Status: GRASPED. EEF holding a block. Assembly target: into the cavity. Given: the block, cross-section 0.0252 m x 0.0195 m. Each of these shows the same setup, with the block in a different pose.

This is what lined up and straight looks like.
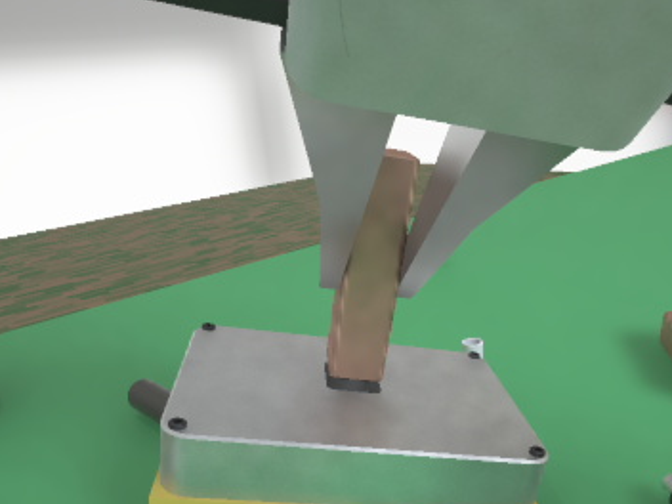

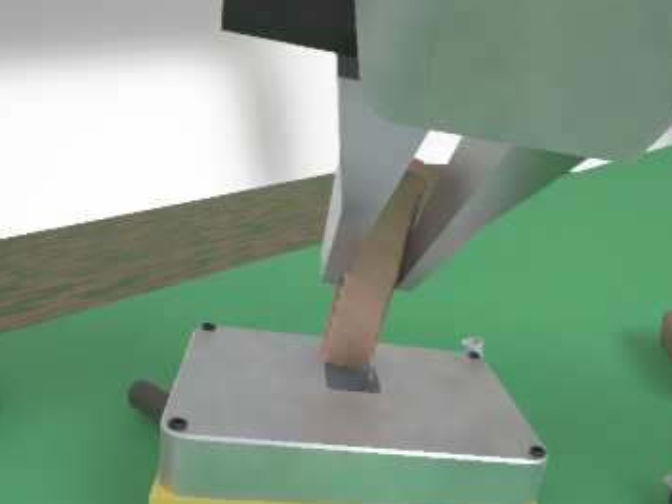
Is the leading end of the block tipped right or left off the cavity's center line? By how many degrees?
7° left
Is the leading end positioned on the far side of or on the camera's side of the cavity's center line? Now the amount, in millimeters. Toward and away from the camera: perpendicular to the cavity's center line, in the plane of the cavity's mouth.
19 mm to the far side
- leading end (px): (345, 352)

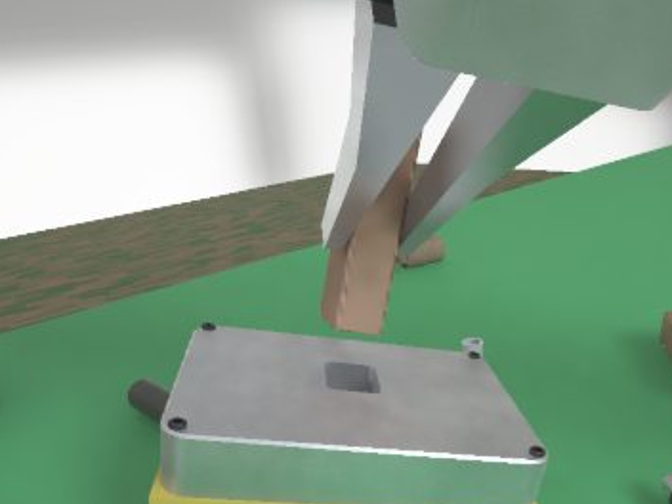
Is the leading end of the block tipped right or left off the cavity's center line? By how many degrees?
2° left
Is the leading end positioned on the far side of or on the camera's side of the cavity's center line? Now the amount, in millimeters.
19 mm to the far side
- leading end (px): (349, 325)

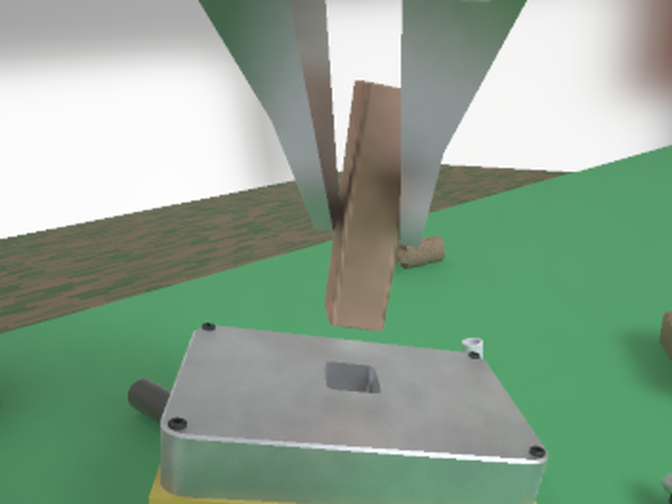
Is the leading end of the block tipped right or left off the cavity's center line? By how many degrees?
1° left
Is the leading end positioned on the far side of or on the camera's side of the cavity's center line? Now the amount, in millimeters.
2 mm to the far side
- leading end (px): (352, 317)

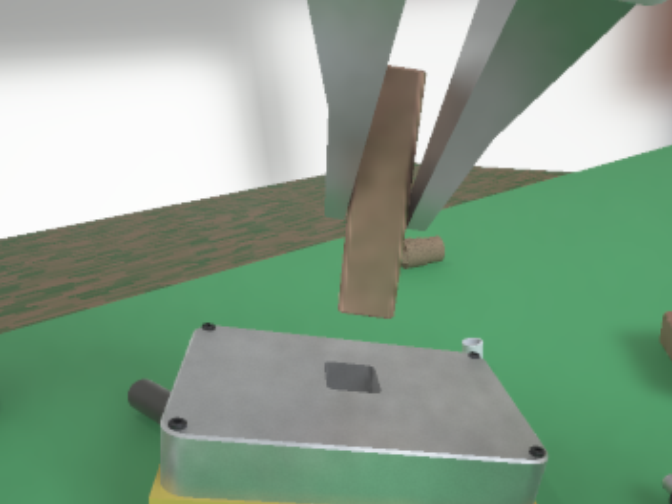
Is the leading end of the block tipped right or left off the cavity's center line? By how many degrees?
2° right
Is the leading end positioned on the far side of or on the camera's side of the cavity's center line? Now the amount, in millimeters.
1 mm to the far side
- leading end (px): (366, 306)

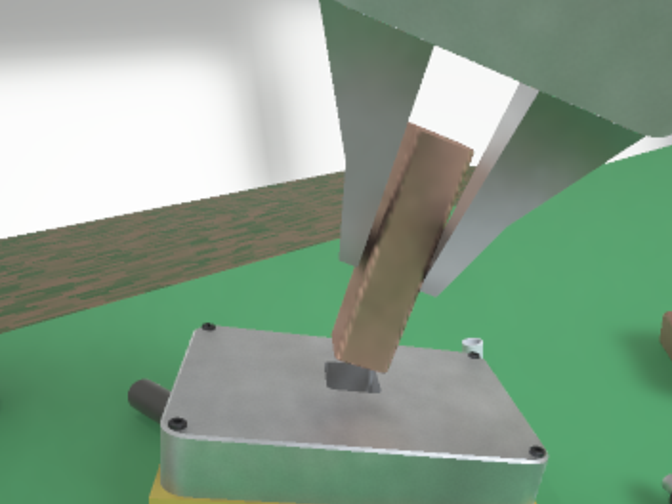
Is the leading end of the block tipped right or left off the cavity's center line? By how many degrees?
11° left
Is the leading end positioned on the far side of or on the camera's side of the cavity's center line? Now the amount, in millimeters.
9 mm to the camera's side
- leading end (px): (358, 353)

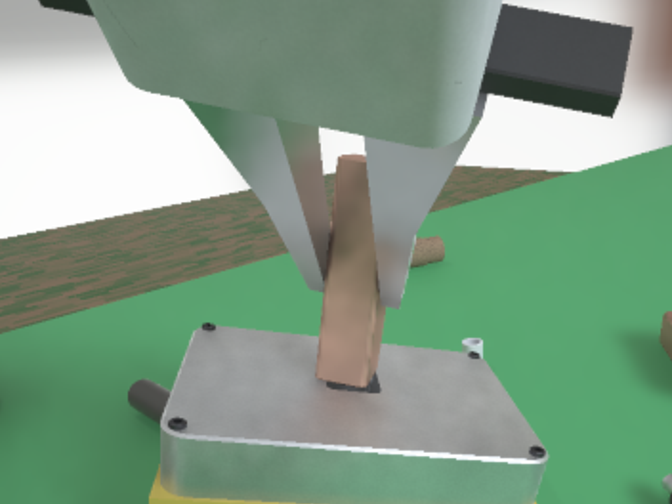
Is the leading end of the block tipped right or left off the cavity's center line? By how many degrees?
1° right
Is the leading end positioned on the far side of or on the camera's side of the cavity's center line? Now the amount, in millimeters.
2 mm to the far side
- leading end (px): (347, 372)

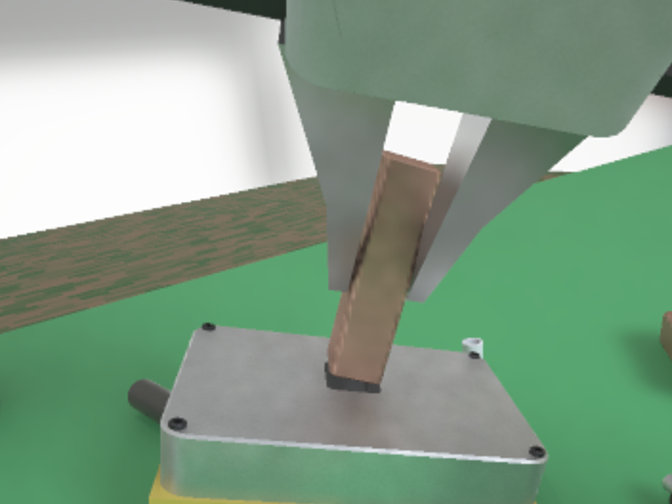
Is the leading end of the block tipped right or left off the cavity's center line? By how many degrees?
6° left
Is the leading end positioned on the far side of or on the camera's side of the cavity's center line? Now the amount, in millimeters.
3 mm to the far side
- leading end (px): (353, 367)
